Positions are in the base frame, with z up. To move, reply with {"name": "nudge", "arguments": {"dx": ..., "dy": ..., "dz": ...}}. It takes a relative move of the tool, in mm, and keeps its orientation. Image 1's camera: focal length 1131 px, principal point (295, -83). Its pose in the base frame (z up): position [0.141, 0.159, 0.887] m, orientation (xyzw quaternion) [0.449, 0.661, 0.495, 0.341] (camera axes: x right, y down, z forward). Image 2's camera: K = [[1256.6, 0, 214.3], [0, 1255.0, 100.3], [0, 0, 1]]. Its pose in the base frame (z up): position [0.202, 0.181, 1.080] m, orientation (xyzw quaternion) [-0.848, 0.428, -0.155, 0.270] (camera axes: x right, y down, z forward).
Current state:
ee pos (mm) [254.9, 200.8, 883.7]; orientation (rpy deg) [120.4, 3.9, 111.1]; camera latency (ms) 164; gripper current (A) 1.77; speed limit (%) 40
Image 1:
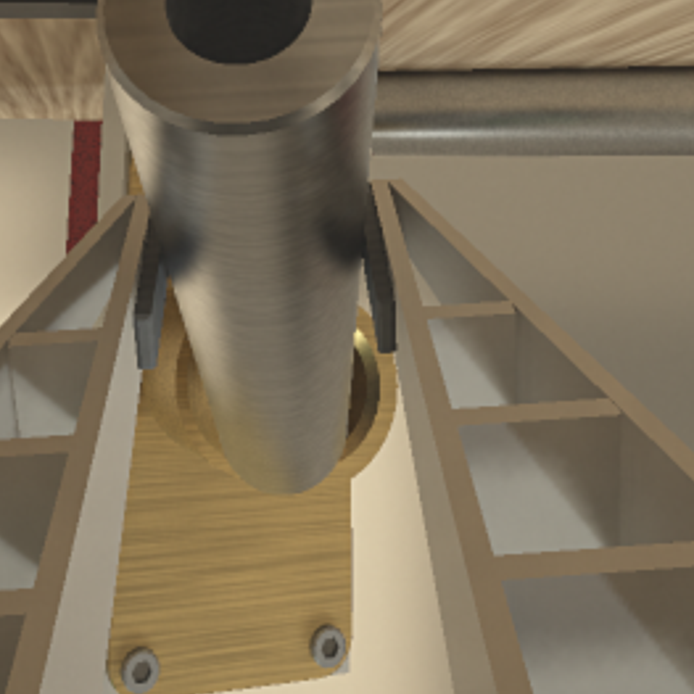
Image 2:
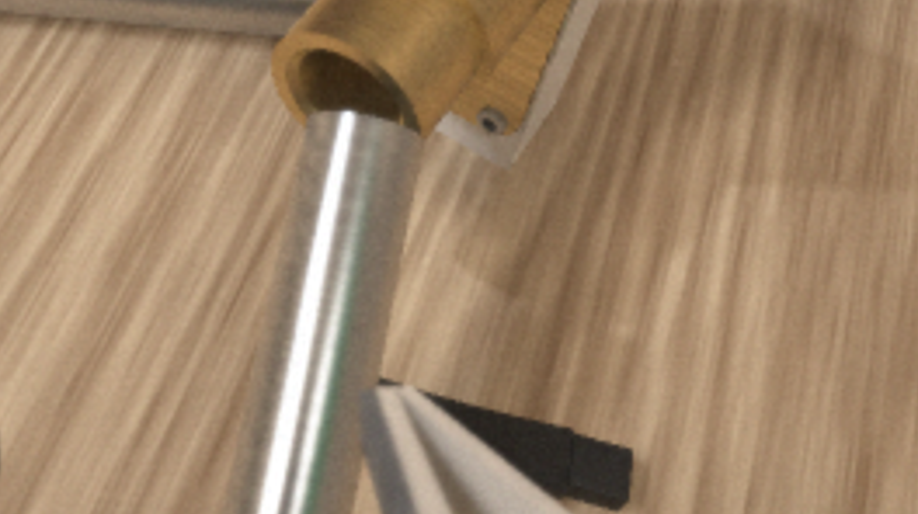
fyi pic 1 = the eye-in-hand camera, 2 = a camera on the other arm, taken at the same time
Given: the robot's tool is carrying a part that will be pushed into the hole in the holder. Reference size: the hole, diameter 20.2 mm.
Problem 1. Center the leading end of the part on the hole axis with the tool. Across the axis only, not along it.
{"name": "nudge", "arguments": {"dx": 0.0, "dy": 7.2, "dz": -4.1}}
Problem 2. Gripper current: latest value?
1.77 A
